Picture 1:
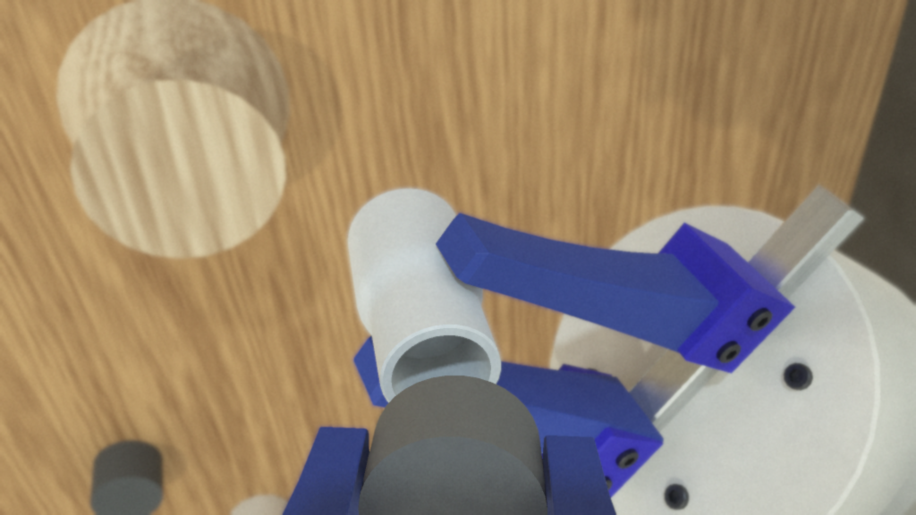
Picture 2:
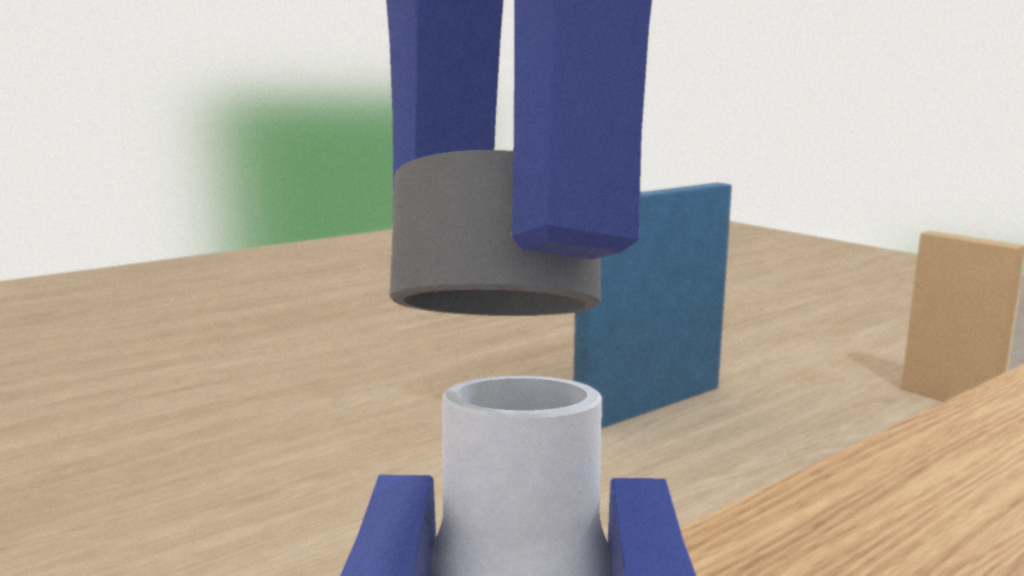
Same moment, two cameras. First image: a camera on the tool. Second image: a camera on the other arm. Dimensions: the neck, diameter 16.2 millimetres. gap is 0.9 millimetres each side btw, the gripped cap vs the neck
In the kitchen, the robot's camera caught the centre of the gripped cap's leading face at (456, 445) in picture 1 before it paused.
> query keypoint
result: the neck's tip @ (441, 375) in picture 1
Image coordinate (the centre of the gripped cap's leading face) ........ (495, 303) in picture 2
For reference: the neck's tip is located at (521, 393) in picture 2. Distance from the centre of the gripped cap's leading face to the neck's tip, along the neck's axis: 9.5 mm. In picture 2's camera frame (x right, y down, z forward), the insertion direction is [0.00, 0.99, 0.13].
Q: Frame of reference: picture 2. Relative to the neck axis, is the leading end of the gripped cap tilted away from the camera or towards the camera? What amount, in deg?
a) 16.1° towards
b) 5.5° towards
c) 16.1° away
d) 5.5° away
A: a
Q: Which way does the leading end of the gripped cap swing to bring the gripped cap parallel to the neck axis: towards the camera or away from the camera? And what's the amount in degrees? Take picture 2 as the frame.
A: away, 16.1°
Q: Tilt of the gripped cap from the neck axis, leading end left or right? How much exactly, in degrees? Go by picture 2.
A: left, 1.1°
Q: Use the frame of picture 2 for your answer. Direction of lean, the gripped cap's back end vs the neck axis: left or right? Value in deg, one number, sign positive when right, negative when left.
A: 1.1
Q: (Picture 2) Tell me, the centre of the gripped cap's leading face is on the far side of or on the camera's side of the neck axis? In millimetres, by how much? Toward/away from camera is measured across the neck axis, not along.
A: camera's side, 2 mm
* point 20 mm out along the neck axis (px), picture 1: (473, 494)
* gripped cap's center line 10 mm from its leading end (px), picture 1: (453, 500)
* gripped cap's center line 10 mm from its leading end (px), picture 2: (497, 204)
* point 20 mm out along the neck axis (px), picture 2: (523, 195)
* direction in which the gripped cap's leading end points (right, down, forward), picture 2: [-0.02, 0.99, -0.15]
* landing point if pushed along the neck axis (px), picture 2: (494, 397)
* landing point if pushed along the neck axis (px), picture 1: (442, 394)
